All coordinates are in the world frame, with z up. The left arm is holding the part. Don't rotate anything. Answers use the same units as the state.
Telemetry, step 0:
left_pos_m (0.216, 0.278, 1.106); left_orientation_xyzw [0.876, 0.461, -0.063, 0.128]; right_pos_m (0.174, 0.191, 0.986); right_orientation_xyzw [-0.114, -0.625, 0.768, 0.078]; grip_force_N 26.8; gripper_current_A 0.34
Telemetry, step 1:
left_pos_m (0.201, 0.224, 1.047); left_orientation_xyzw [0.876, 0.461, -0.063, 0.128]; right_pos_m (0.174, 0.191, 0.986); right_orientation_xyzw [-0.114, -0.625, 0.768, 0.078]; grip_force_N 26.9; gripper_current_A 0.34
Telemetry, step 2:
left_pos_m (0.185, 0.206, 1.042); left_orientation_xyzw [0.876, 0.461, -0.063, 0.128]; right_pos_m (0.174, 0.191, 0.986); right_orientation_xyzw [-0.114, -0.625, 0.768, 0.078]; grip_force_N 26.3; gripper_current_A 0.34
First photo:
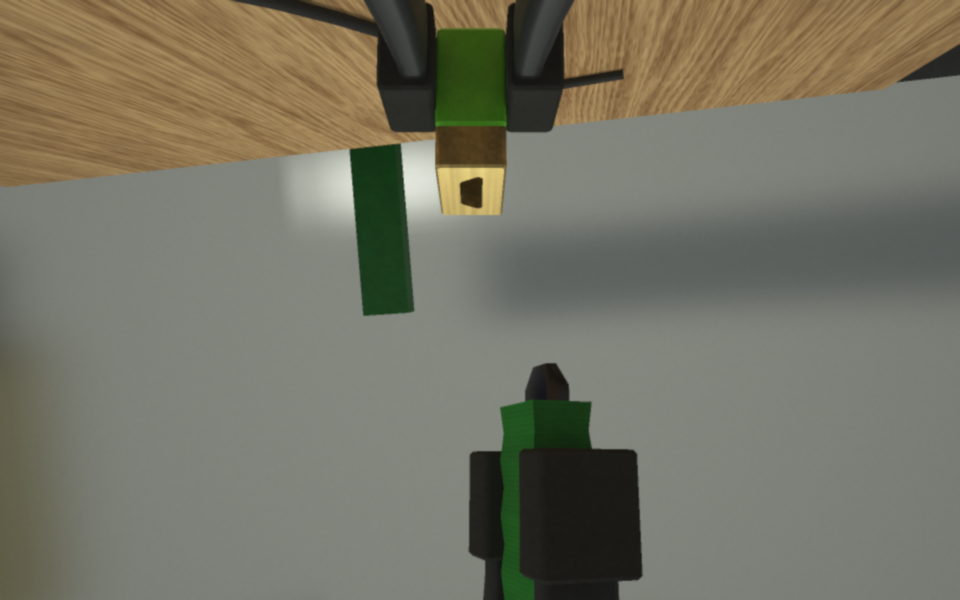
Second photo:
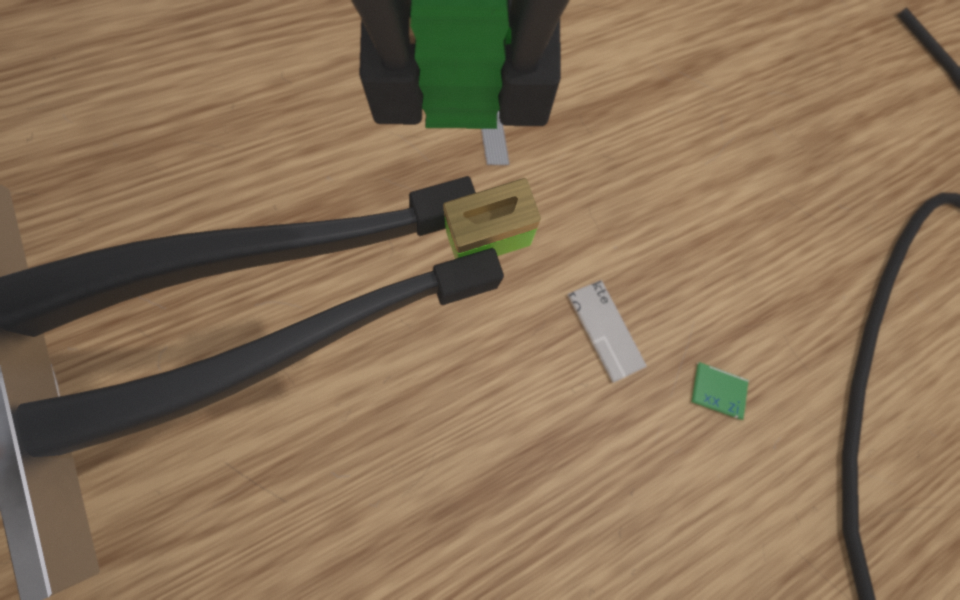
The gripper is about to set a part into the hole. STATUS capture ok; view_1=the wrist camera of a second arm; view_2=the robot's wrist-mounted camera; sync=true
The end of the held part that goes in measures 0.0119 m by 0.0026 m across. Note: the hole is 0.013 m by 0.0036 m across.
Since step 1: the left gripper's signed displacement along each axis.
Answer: (-0.016, -0.018, -0.005)

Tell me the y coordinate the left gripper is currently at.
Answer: 0.206
